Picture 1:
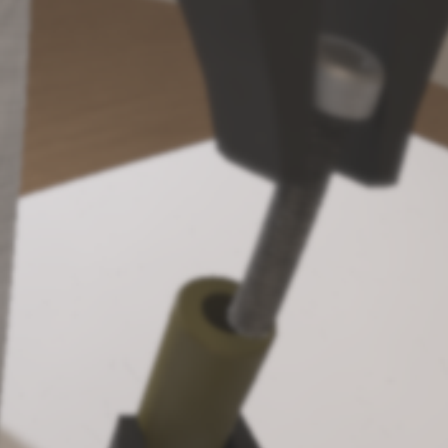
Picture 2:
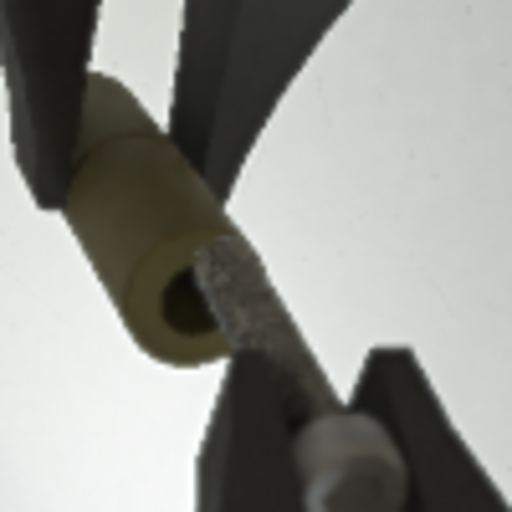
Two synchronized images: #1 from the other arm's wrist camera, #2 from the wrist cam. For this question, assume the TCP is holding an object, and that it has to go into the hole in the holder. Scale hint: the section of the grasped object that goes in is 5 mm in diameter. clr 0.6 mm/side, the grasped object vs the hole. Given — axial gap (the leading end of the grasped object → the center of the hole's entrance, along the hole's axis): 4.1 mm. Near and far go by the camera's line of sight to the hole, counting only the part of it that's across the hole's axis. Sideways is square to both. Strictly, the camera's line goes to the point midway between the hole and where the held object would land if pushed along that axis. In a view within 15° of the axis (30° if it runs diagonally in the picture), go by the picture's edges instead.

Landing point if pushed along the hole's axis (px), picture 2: (208,242)

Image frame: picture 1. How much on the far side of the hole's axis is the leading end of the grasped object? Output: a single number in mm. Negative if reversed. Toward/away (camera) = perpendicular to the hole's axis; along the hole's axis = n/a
-4.2

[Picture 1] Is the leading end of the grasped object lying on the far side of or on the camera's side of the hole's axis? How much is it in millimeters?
Camera's side, 4.2 mm
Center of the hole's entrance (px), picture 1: (227,312)

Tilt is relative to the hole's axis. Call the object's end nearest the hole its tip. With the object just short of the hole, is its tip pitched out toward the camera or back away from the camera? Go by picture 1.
Out toward the camera

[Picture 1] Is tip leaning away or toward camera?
toward
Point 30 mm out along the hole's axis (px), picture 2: (321,500)
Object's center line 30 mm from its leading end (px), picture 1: (338,70)
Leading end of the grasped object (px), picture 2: (224,263)
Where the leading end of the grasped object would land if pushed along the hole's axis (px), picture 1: (239,347)
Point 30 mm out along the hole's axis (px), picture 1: (304,86)
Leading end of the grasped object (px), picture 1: (250,322)
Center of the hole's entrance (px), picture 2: (197,300)

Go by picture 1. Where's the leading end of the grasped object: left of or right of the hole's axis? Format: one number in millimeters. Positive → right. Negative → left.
2.8

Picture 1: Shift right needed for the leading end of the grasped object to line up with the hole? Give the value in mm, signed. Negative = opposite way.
-2.8
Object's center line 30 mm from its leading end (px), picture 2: (346,486)
